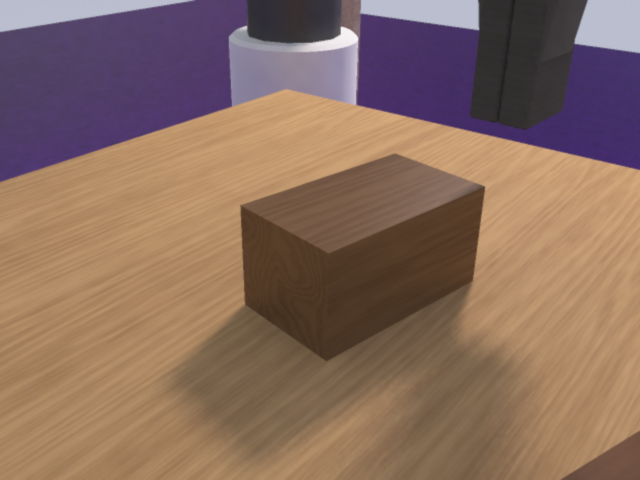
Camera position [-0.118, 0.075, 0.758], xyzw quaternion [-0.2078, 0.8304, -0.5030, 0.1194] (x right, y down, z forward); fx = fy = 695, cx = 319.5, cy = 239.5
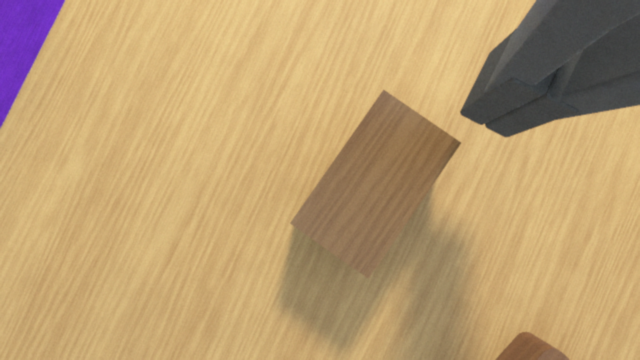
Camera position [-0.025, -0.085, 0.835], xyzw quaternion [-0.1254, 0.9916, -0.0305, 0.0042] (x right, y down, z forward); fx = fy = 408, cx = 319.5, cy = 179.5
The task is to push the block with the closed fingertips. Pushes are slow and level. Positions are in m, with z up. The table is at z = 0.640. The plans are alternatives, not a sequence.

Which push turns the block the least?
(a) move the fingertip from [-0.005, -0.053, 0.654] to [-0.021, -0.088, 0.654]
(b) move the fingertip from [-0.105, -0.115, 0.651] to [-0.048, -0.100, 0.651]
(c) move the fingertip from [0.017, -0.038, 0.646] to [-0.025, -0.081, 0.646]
(c)
